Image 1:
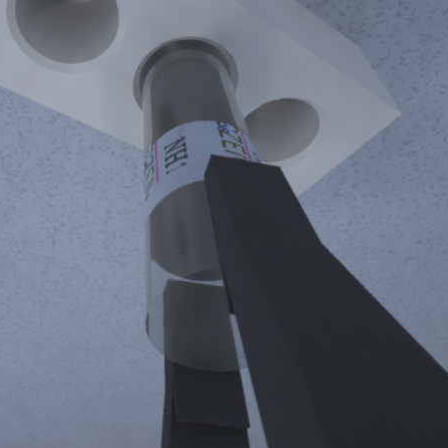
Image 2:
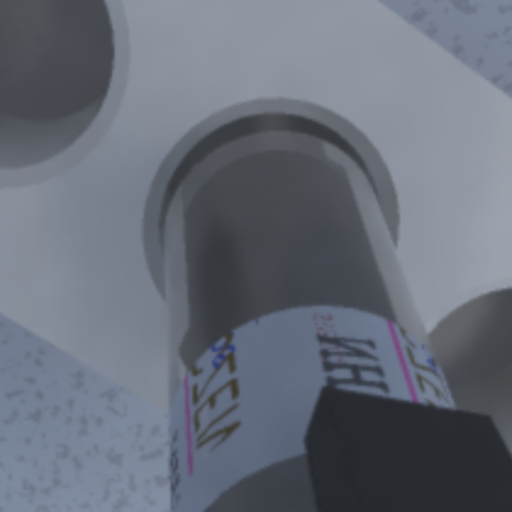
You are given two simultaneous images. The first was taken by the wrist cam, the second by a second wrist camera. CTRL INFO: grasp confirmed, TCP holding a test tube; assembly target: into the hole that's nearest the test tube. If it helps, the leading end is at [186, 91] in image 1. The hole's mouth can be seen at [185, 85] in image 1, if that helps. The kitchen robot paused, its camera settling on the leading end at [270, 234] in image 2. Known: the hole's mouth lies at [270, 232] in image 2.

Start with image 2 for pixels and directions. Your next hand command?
Tilt the test tube's tail end 2.4 degrees to the left and 10.6 degrees toward the top of the picture, pivoting on its leading end. Then guide it straight in.
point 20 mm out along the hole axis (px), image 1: [192, 127]
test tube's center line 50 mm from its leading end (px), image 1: [203, 188]
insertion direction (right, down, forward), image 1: [-0.04, -0.76, 0.64]
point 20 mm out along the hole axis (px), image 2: [279, 276]
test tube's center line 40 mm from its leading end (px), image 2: [304, 410]
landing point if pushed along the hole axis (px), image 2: [269, 229]
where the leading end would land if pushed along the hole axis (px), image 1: [185, 86]
